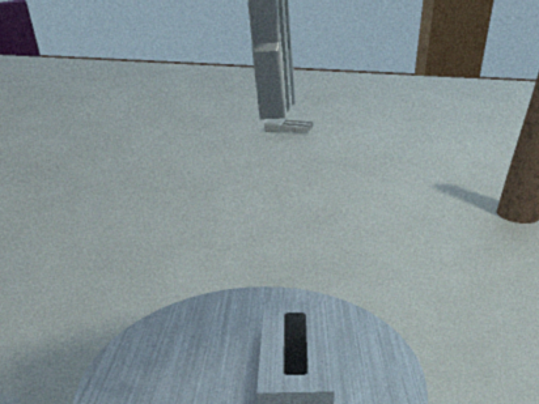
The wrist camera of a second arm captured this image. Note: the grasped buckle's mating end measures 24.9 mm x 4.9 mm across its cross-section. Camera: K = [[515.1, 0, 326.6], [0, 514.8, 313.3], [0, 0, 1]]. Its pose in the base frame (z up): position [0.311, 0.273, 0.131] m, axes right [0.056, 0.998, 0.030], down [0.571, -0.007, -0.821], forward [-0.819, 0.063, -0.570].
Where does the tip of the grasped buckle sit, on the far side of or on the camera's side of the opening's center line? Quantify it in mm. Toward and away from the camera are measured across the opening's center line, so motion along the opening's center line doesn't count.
4.6 mm to the far side

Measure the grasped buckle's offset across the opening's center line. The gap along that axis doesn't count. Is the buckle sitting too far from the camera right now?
Yes

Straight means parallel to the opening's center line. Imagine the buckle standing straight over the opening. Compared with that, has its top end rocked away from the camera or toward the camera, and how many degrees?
Away from the camera, 6.7 degrees.

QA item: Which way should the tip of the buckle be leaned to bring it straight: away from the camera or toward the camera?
The tip should be leaned 6.7° away from the camera.

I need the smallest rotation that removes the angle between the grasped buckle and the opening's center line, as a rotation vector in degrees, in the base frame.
[-4, 7, 0]

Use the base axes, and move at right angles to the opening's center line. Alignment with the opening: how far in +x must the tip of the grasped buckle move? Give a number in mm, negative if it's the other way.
4.6

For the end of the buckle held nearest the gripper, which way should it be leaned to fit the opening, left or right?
right

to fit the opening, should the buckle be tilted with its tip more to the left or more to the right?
left

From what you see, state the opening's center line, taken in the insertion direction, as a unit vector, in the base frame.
[0.00, 0.00, -1.00]

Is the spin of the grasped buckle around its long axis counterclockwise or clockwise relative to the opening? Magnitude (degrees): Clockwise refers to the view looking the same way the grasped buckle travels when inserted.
4.9° clockwise

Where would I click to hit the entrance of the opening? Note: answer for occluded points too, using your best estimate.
(295, 341)

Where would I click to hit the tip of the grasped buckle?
(279, 110)

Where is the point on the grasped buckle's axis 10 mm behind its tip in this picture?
(274, 55)

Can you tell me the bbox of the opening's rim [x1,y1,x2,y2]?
[282, 312, 308, 375]

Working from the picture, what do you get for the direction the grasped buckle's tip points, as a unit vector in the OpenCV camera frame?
[0.05, 0.88, 0.47]

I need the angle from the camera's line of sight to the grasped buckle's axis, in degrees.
83.4

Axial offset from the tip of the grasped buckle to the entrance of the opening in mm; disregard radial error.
55.4 mm

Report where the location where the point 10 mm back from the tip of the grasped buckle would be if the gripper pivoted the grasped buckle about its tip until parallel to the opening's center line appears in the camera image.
(278, 56)

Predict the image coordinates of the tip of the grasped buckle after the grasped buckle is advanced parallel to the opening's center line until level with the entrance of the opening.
(284, 330)
